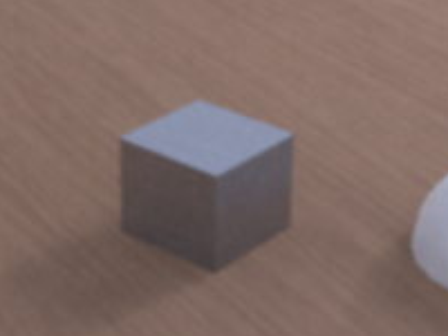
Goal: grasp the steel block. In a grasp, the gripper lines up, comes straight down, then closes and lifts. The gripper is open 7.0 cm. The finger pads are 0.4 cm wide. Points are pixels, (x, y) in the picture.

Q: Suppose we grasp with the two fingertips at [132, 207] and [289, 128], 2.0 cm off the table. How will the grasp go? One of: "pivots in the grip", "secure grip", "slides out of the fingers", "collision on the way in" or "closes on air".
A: secure grip
